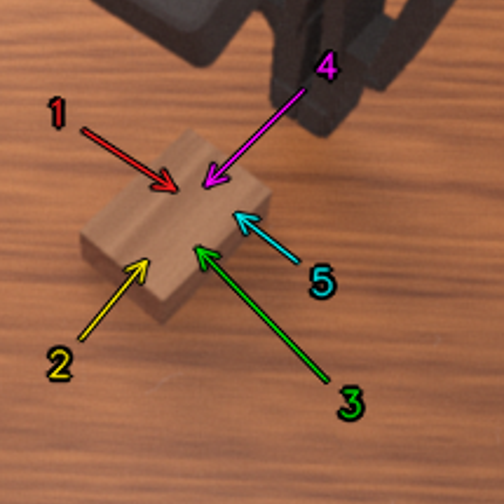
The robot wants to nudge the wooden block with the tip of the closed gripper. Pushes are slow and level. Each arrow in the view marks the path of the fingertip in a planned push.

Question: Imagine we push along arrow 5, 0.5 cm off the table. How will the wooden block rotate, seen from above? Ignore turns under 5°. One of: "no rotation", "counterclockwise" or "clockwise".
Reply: counterclockwise
